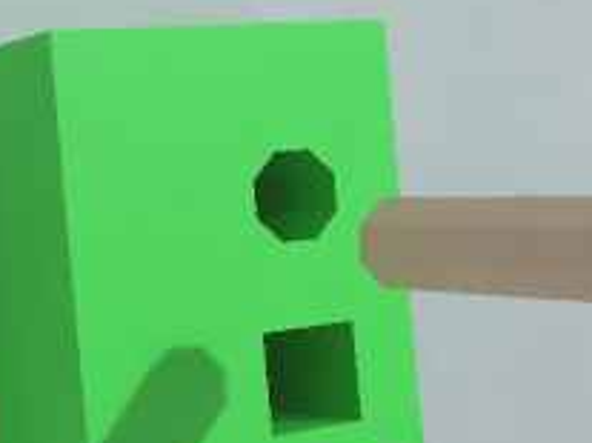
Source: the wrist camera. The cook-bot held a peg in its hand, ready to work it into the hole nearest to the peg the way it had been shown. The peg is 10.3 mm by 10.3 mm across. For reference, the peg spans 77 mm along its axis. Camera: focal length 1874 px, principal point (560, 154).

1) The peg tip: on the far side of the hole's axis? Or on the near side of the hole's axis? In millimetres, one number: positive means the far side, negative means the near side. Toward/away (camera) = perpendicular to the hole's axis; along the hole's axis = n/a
-3.2
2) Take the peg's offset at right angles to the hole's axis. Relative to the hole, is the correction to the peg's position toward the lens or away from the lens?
Away from the lens
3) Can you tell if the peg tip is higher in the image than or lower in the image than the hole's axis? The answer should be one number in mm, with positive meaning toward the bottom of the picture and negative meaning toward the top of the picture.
+6.5
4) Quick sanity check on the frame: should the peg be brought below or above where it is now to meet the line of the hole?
Above
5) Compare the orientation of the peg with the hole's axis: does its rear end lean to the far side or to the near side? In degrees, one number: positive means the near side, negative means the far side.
+1
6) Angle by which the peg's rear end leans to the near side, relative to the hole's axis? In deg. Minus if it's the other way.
+1
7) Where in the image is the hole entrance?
(295, 195)
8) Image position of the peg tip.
(397, 242)
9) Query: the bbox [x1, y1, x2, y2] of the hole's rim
[253, 149, 336, 242]
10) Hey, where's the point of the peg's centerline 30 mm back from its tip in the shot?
(548, 246)
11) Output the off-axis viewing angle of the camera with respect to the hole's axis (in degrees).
29°
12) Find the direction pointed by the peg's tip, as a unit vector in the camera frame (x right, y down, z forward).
[-0.58, 0.02, 0.81]
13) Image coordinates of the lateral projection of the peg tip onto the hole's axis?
(417, 184)
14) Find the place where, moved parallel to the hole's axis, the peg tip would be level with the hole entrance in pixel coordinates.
(276, 247)
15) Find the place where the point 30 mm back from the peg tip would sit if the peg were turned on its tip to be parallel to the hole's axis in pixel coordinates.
(552, 235)
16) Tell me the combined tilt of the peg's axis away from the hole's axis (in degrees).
2°
